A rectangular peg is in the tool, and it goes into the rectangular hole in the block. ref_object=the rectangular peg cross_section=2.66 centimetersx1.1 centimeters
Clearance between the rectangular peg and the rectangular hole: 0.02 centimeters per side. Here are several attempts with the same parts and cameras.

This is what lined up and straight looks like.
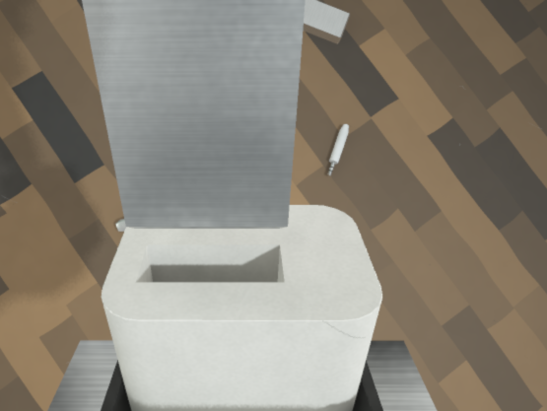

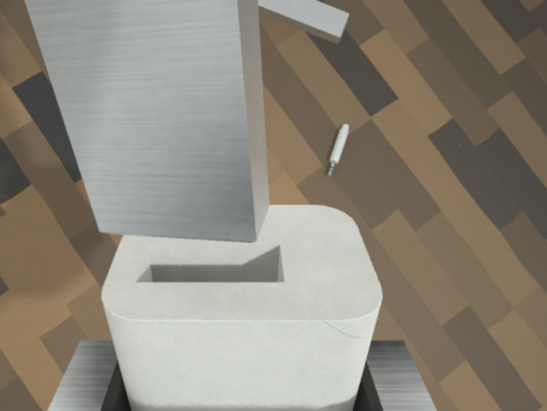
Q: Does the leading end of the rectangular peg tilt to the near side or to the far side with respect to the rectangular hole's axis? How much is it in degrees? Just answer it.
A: 3° to the near side
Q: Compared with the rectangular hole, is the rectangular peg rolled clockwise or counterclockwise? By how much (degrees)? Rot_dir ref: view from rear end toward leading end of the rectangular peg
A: 13° clockwise
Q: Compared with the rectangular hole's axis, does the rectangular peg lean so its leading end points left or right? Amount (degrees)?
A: 5° right
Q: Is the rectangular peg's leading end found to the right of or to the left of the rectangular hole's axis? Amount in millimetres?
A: 3.9 mm left
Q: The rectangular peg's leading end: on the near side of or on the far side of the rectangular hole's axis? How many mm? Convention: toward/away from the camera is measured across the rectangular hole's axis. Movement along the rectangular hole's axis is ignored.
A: 2.9 mm to the near side
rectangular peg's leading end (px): (187, 224)

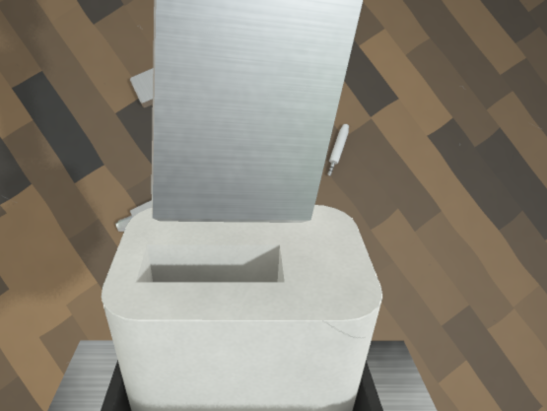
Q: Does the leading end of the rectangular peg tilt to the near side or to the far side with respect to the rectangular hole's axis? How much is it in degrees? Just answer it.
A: 5° to the near side
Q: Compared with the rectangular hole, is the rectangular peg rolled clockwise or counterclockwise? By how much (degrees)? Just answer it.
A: 11° counterclockwise
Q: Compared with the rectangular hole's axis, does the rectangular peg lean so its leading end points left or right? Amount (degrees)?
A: 7° left
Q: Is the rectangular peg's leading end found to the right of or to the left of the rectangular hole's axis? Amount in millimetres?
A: 3.5 mm right
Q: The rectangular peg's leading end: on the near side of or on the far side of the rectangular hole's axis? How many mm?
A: 0.2 mm to the far side
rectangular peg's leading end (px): (228, 210)

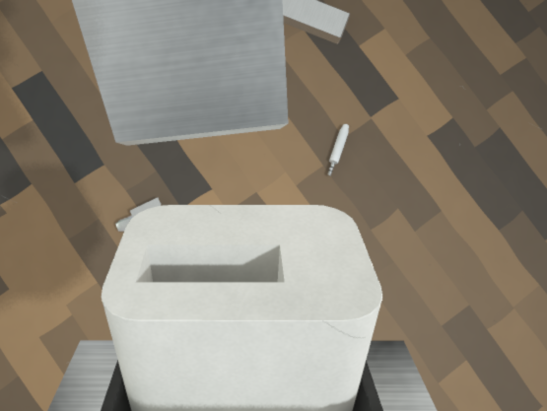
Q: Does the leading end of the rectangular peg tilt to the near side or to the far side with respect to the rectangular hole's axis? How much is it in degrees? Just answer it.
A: 0°
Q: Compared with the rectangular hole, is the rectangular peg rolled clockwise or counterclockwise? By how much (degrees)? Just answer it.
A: 0°
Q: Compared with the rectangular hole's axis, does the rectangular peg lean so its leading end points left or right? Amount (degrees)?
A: 6° right
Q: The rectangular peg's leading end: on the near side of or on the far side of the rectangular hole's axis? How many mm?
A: 4.2 mm to the far side
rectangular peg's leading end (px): (204, 126)

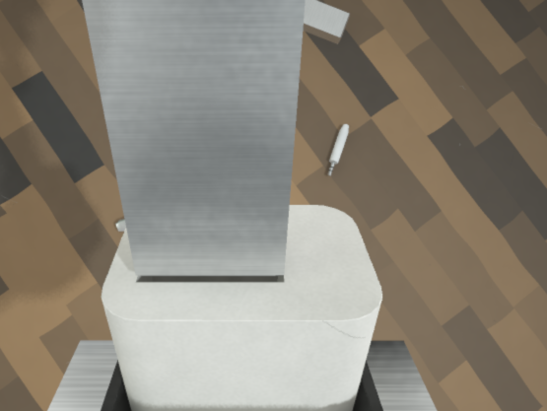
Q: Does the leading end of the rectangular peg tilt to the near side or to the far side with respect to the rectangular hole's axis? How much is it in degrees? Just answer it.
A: 0°
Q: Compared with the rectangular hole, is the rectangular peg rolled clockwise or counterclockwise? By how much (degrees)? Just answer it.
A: 0°
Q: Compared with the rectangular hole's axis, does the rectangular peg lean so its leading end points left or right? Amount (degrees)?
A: 0°
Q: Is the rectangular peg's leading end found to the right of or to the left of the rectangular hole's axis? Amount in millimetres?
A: 0.0 mm
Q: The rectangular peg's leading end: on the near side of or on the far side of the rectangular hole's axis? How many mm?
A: 0.1 mm to the far side
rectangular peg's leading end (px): (211, 261)

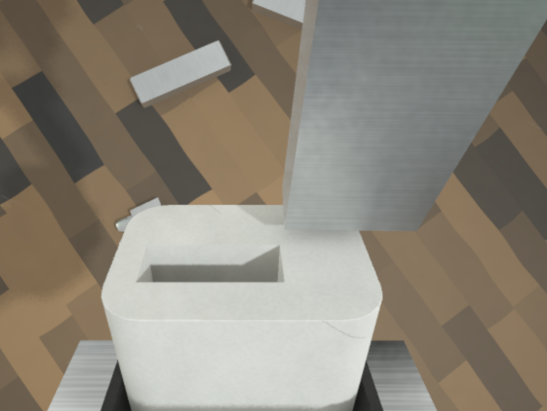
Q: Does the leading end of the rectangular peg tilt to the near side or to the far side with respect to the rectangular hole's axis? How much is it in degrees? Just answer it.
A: 20° to the far side
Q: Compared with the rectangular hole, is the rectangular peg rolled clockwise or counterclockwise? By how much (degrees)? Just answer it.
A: 1° clockwise
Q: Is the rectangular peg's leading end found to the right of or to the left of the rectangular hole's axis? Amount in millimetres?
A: 26.1 mm right
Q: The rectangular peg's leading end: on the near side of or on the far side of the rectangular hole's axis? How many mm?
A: 16.1 mm to the far side
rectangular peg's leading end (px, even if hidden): (345, 212)

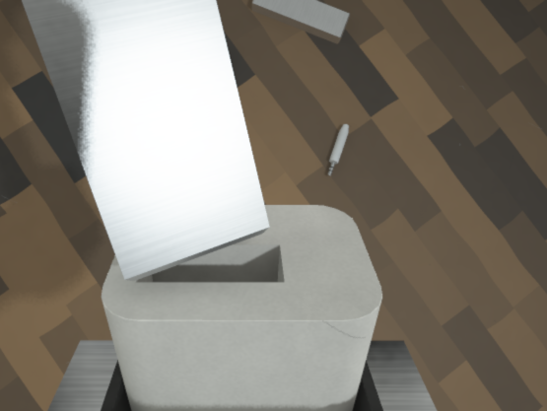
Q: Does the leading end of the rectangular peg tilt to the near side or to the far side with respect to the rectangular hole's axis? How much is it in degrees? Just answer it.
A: 18° to the near side
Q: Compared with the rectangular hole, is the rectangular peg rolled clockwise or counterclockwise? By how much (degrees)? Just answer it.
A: 23° counterclockwise
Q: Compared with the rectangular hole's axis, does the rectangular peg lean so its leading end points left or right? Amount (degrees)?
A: 12° right
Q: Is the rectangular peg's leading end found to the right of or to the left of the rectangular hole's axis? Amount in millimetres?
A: 3.1 mm left
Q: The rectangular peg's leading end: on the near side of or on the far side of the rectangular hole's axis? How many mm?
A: 0.9 mm to the near side
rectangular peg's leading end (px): (194, 250)

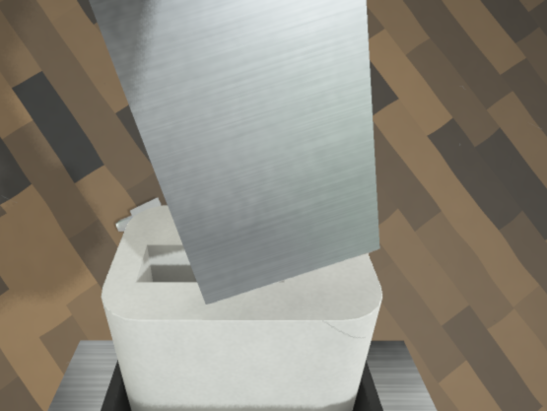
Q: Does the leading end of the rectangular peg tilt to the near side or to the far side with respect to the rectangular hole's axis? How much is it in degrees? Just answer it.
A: 1° to the near side
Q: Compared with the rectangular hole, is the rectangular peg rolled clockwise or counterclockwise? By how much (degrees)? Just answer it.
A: 12° counterclockwise
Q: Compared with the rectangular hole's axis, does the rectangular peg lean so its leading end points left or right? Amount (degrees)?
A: 13° right
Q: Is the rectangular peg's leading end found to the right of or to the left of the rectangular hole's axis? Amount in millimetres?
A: 12.5 mm right
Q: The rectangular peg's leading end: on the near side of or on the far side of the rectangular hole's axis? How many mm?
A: 11.0 mm to the near side
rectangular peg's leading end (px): (283, 261)
